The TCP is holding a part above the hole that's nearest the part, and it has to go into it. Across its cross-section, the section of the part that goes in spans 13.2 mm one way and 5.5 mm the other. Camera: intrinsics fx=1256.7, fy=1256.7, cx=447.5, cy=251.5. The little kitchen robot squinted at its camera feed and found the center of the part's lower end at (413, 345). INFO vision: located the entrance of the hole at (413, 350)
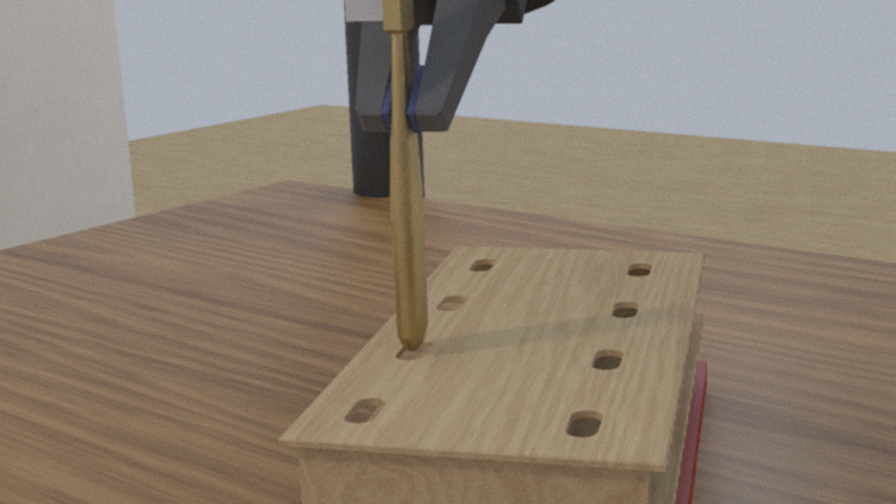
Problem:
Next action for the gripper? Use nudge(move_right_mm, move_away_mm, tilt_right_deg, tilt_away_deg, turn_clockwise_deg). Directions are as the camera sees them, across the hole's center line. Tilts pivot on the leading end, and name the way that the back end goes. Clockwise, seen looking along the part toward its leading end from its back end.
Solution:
nudge(0.0, 0.0, 0, 0, 0)
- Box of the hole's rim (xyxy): [395, 340, 431, 360]
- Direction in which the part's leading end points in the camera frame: [0.04, 0.97, 0.25]
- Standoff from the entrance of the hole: 1.2 mm
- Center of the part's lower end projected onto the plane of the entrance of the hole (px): (413, 350)
